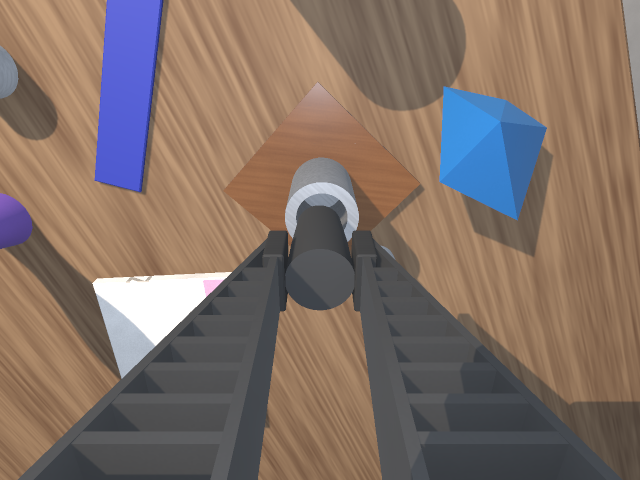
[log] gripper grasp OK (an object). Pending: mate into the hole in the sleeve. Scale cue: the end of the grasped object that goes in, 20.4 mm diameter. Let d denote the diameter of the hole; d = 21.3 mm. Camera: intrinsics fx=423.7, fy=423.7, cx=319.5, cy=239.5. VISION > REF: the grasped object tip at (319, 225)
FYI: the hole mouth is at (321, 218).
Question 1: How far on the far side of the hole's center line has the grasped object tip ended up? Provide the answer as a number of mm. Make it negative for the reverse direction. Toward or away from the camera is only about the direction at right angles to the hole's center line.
+0.7
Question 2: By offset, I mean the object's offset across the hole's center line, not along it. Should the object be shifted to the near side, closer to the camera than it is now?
Yes
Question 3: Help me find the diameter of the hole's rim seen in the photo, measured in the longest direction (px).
52 px
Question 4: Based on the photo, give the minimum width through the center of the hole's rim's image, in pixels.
48 px
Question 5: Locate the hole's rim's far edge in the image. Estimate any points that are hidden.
(321, 241)
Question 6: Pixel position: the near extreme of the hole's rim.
(321, 193)
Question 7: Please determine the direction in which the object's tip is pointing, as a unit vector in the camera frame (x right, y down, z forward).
[-0.01, -0.42, 0.91]
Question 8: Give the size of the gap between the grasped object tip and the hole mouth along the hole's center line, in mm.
6.8 mm
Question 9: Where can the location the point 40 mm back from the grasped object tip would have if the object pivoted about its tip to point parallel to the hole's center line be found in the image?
(319, 272)
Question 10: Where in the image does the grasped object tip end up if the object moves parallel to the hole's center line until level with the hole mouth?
(319, 219)
